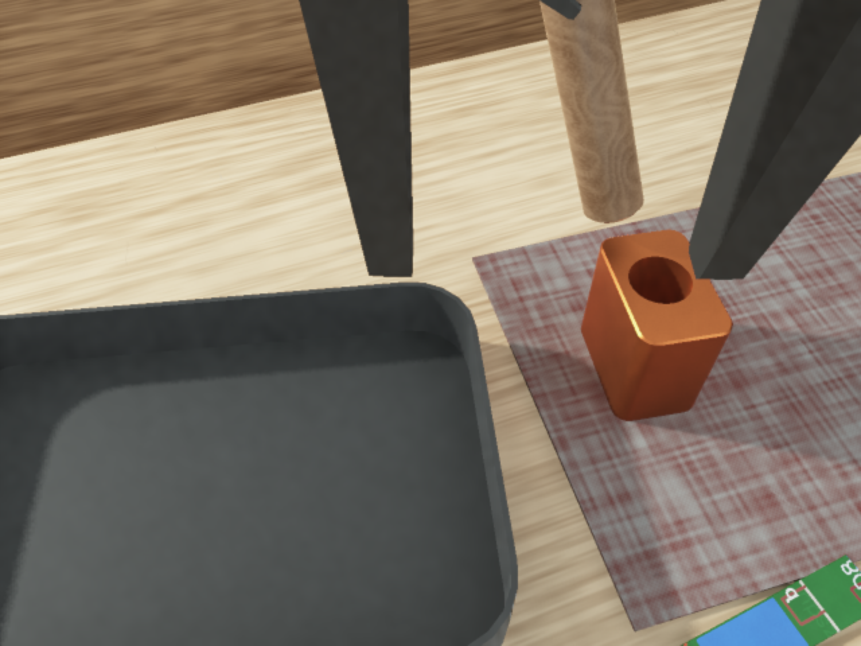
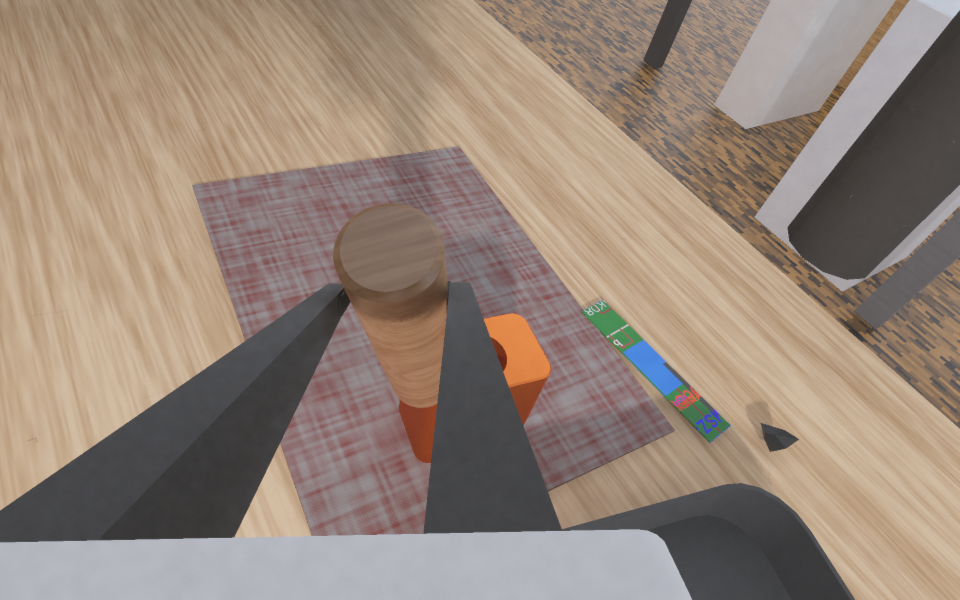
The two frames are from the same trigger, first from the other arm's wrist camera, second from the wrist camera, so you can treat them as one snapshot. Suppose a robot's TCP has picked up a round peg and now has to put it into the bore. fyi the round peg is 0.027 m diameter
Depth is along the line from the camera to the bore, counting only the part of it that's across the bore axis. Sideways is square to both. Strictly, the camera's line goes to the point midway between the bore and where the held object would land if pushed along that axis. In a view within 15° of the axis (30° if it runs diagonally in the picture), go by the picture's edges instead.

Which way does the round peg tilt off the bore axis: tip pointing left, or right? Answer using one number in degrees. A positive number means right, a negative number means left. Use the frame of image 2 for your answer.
5

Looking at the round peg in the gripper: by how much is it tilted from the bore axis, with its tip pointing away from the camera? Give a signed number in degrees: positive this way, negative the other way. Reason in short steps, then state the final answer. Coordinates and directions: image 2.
Tip at x=422, y=377
50 mm back along its center line: x=413, y=341
If it were straight, that would be at x=439, y=302
The difference has a component of 38.1 px towards the camera
At about 2.16 px/mm, that's 38.1 / 2.16 = 17.6 mm
Its rear end leans asin(17.6 / 50) = 21° that way, so its tip points away from the camera
Final answer: 21

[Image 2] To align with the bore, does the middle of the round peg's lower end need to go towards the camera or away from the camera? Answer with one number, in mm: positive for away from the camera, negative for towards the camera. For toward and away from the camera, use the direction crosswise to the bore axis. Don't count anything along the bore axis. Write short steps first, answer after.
Image 2: tip at x=422, y=377, bore at x=479, y=356
Image 1: tip at x=613, y=208, bore at x=660, y=279
Let g be the gap along the axis, d the offset away from image 2's camera, and s the offset to the right in image 2
s ≈ -21.9 mm
In image 2 it looks -16.4 mm out along the axis: 0.61 g + 0.79 d + 0.05 s = -16.4
In image 1 it looks -29.5 mm across the axis (right is positive): 1.0 d + 0.02 s = -29.5
Solving: g = 12.5 mm, d = -29.1 mm
Final answer: 29.1
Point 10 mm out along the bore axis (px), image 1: x=665, y=264
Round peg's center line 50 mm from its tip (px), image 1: x=595, y=106
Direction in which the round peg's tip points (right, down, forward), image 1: [0.30, 0.75, 0.59]
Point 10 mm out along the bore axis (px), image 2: x=483, y=343
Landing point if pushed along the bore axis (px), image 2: x=419, y=393
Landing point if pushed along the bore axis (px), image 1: x=608, y=229

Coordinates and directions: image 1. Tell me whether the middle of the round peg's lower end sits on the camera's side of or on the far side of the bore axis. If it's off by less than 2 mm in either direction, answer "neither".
Far side
